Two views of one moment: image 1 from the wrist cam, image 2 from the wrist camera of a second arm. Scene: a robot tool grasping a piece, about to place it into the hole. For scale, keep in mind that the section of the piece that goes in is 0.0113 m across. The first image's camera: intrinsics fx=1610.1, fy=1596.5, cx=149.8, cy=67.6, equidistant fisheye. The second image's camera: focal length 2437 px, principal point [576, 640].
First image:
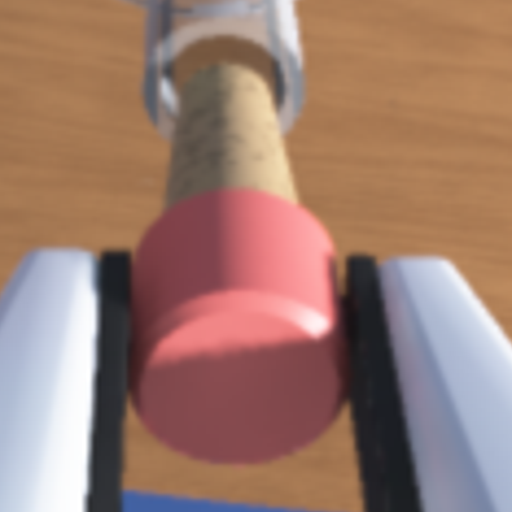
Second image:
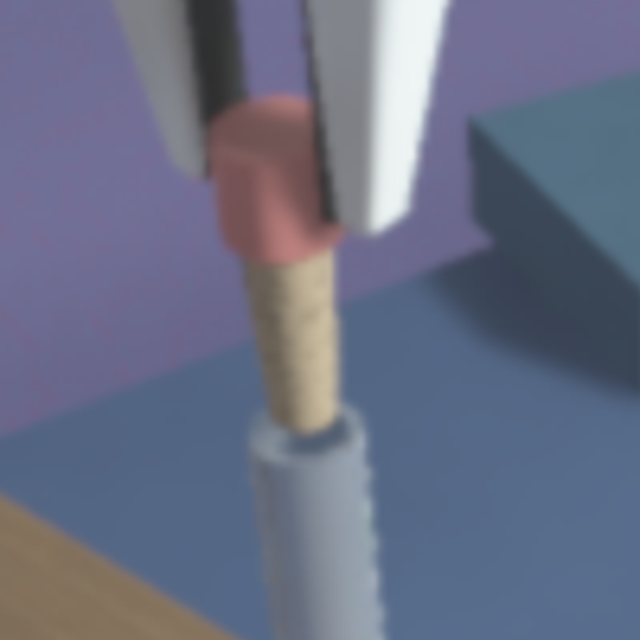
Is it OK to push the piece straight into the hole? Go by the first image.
Yes. It's lined up and straight, so push it straight in.
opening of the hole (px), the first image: [223, 90]
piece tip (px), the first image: [224, 105]
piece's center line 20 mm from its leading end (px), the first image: [230, 220]
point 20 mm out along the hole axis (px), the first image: [230, 202]
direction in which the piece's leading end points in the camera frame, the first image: [0.01, -0.45, 0.89]
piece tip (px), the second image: [303, 412]
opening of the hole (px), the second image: [305, 431]
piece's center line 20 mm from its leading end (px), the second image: [289, 283]
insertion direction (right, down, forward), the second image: [0.02, 0.75, 0.66]
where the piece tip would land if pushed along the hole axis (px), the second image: [305, 430]
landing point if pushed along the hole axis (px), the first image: [223, 90]
